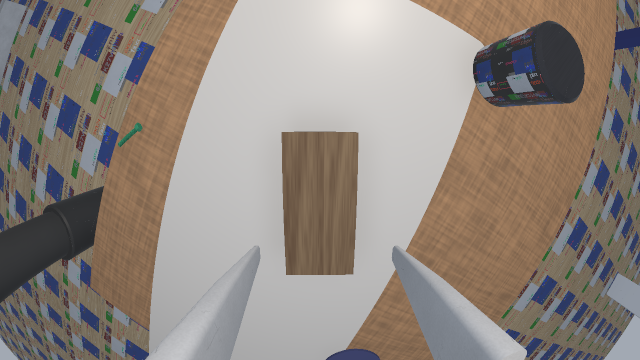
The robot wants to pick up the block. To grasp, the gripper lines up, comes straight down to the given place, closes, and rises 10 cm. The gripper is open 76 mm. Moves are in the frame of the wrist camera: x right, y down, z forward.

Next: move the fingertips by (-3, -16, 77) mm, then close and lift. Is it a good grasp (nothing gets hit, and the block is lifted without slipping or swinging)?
No

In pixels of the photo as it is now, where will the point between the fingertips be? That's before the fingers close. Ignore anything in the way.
(321, 210)

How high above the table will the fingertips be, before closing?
50 mm

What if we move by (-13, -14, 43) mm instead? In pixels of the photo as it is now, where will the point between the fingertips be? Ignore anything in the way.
(306, 218)

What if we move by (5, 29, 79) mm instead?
(330, 261)

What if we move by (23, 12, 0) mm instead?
(365, 273)

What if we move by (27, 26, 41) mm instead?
(361, 272)
